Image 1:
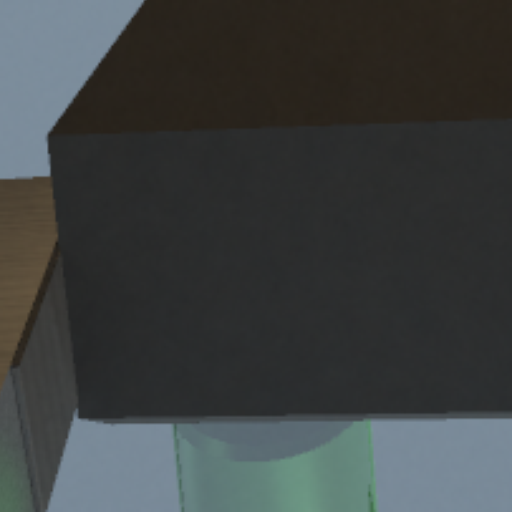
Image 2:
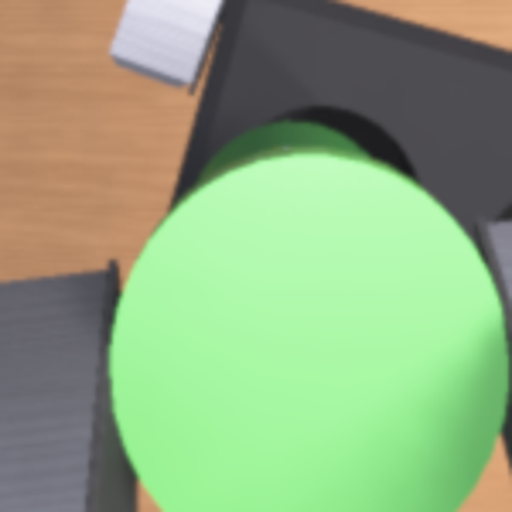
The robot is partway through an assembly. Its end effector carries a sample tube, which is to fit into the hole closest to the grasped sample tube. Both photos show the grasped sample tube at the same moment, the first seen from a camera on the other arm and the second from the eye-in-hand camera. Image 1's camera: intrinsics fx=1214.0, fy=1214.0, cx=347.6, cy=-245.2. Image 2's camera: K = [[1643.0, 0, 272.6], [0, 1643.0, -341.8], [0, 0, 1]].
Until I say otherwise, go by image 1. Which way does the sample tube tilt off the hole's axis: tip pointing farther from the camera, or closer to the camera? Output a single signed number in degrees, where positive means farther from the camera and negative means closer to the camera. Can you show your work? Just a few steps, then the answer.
Tip at [269, 384]
10 mm back along its center line: [276, 464]
If it were straight, that would be at [276, 463]
The difference has a component of 0.6 px closer to the camera
At about 5.95 px/mm, that's 0.6 / 5.95 = 0.1 mm
Its tail end leans asin(0.1 / 10) = 1° that way, so its tip points farther from the camera
=> 1

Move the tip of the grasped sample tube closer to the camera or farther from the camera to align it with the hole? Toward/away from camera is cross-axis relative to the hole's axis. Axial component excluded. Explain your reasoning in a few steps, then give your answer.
Tip at [269, 384], hole at [288, 294]
Gap along the axis ≈ 11.9 mm
Pushed straight in, it lands at [260, 289]
Its miss has a component of 9.3 px farther from the camera
Scale that way ≈ 4.89 px/mm
Offset = 9.3 / 4.89 = 1.9 mm
=> Closer

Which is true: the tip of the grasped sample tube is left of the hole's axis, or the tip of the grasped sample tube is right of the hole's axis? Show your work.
Tip at [269, 384], hole at [288, 294]
Gap along the axis ≈ 11.9 mm
Pushed straight in, it lands at [260, 289]
Its miss has a component of 27.4 px left
Scale that way ≈ 8.79 px/mm
Offset = 27.4 / 8.79 = 3.1 mm
=> Left

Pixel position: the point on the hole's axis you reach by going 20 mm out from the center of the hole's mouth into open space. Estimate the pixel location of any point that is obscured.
[302, 455]

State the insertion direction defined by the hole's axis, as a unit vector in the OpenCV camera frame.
[-0.07, -0.99, -0.13]

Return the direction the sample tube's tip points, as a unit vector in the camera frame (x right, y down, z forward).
[-0.07, -0.99, -0.12]

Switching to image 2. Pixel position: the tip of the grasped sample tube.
[291, 230]

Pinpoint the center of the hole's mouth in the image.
[320, 212]

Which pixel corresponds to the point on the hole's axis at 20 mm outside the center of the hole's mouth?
[327, 238]

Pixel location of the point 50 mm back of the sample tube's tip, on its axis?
[303, 317]

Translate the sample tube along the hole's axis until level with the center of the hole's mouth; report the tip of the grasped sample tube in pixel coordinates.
[289, 215]
